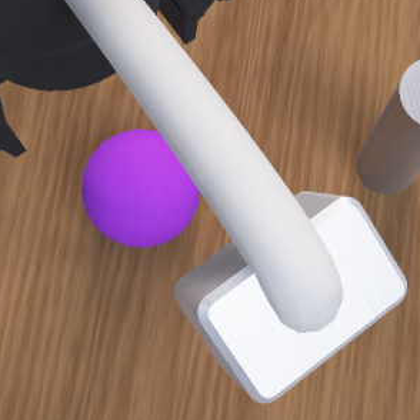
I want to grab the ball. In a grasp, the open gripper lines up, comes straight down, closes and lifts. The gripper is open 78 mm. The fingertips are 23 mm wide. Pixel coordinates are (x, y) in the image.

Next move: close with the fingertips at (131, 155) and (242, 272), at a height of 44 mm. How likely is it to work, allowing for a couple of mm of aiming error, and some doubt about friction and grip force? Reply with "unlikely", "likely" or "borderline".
unlikely
